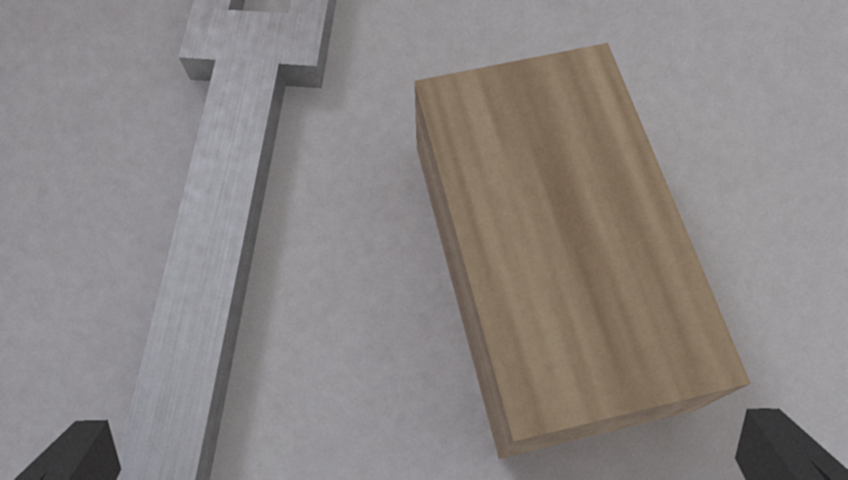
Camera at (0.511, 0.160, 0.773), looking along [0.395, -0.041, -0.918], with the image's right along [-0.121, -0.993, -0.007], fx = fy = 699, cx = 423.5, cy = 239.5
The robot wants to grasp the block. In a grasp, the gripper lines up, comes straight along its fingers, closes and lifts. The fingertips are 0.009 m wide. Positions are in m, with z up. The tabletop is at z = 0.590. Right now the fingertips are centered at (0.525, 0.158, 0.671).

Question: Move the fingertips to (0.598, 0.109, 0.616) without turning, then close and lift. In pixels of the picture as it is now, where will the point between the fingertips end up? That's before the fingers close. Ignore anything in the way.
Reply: (581, 153)

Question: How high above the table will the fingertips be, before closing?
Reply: 0.026 m

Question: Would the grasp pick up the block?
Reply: Yes.

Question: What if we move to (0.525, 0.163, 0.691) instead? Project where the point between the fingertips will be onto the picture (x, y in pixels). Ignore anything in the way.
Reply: (382, 421)

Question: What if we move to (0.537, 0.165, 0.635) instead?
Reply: (387, 404)

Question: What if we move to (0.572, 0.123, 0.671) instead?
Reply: (597, 130)

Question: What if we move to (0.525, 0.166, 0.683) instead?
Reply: (369, 433)

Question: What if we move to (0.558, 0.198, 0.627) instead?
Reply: (226, 333)
